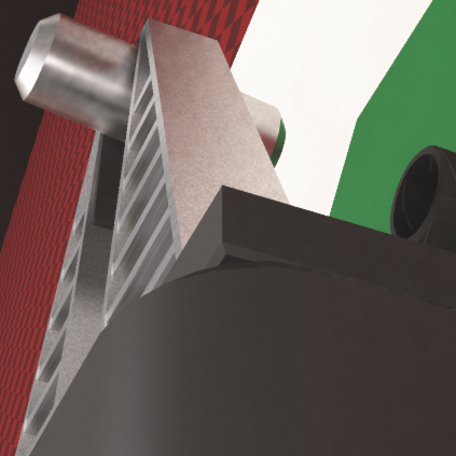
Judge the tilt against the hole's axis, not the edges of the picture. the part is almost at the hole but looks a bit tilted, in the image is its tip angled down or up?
its tip is angled down.
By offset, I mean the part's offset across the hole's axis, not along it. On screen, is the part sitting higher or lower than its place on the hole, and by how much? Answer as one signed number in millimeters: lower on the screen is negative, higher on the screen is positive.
-0.9 mm
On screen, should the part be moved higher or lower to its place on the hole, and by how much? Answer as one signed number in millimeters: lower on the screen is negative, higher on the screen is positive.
+0.9 mm
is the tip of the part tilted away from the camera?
yes
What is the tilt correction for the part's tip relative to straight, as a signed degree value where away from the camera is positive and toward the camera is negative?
-2°
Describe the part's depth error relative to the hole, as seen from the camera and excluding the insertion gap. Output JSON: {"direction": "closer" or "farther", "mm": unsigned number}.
{"direction": "farther", "mm": 0.7}
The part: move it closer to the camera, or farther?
Closer
